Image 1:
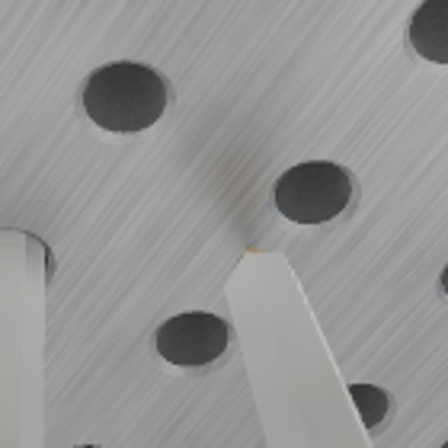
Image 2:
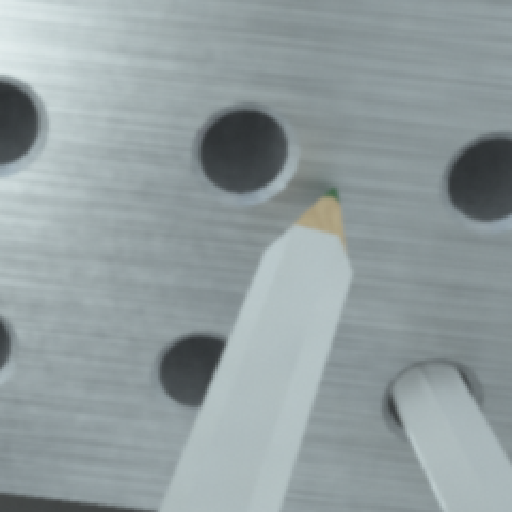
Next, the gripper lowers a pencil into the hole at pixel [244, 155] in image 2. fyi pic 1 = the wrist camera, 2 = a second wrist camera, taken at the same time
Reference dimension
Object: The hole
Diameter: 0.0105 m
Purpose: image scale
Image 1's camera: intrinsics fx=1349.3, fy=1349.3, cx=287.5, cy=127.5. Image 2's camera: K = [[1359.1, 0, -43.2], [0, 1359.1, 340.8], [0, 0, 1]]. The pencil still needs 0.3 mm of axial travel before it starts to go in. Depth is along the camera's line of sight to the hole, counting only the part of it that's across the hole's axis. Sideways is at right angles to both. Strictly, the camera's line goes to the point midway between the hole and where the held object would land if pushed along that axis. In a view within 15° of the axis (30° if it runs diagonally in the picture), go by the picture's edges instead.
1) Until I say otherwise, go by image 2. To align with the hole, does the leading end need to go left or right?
Left
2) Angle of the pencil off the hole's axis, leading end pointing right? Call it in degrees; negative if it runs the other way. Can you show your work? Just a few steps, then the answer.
Leading end at x=334, y=191
50 mm back along its center line: x=240, y=453
If it were straight, that would be at x=440, y=387
The difference has a component of 210.7 px left
At about 11.49 px/mm, that's 210.7 / 11.49 = 18.3 mm
Its tail end leans asin(18.3 / 50) = 21° that way, so its leading end points right
=> +21
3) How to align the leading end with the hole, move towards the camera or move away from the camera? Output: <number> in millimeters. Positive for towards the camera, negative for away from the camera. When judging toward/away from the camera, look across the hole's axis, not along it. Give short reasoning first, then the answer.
Image 2: leading end at x=334, y=191, hole at x=244, y=155
Image 1: leading end at x=249, y=248, hole at x=314, y=198
Let g be the gap along the axis, d the offset away from image 2's camera, and s the offset to the right in image 2
s ≈ 7.5 mm
In image 2 it looks 8.0 mm out along the axis: 0.34 g + 0.94 d - 0.06 s = 8.0
In image 1 it looks 4.3 mm out along the axis: 0.61 g - 0.19 d + 0.77 s = 4.3
Solving: g = 0.3 mm, d = 8.9 mm
=> +8.9
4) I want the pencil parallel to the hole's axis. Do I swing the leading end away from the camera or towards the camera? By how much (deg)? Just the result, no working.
0 degrees
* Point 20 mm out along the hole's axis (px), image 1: x=340, y=294
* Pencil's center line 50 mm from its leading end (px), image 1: x=300, y=391
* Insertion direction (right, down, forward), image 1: [-0.14, -0.55, 0.83]
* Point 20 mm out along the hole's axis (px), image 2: x=268, y=214
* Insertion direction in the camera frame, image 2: [0.06, -0.44, 0.90]
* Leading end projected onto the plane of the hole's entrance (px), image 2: x=333, y=190
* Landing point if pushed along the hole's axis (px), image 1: x=248, y=247
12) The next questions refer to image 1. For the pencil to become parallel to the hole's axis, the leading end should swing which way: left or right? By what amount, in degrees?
Right, 4 degrees
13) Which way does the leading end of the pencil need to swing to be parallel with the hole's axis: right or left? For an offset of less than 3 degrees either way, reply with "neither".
Right
